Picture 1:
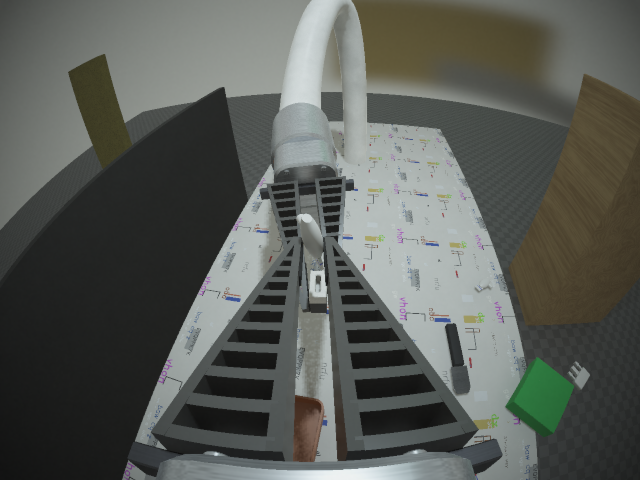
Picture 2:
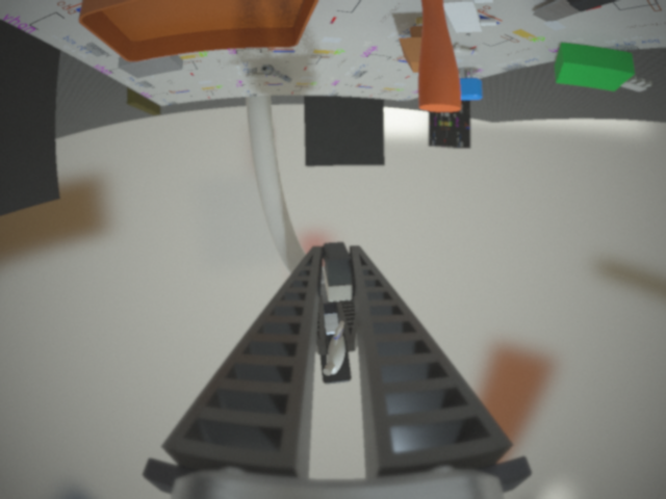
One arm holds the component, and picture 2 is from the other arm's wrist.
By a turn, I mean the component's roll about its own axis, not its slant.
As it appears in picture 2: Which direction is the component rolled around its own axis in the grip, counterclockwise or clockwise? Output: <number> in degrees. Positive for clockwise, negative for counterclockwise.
+24
